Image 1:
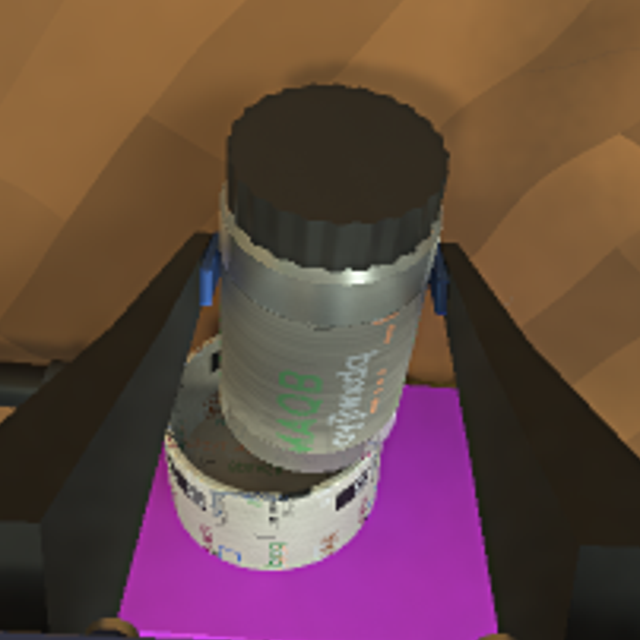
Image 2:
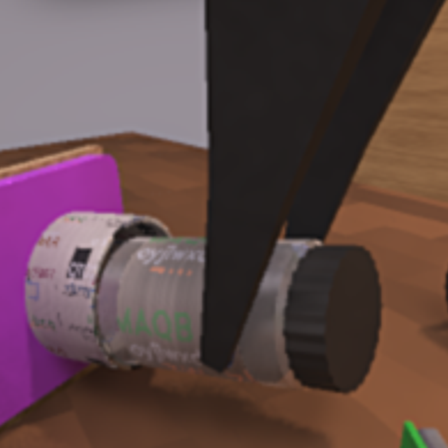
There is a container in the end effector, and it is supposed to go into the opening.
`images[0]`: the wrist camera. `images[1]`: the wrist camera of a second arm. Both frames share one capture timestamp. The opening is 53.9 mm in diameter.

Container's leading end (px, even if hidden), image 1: (309, 396)
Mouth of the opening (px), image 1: (274, 401)
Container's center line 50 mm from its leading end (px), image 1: (325, 260)
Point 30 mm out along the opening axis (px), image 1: (273, 320)
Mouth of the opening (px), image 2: (141, 293)
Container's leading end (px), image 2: (137, 300)
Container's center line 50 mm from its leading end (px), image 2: (259, 311)
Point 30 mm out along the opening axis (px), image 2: (211, 303)
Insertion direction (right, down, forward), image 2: [-0.85, -0.11, 0.51]
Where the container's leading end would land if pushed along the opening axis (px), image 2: (126, 298)
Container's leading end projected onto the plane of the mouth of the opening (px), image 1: (308, 408)
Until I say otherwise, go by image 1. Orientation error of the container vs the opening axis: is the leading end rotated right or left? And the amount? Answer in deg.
Left, 3.0°
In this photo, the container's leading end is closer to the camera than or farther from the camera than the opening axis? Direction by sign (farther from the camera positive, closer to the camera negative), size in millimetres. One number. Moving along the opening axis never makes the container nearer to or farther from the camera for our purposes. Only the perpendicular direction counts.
-2
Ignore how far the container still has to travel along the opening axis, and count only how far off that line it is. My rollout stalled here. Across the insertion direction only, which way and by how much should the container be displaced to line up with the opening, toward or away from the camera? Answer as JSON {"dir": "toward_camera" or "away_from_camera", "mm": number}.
{"dir": "away_from_camera", "mm": 2}
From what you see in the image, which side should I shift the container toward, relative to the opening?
The left
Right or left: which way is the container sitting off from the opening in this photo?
right
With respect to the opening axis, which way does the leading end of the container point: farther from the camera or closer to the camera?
Farther
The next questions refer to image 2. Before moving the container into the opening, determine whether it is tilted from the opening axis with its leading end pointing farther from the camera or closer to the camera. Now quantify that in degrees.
Farther, 4.9°
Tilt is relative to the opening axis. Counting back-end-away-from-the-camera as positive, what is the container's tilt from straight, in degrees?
-4.9 degrees
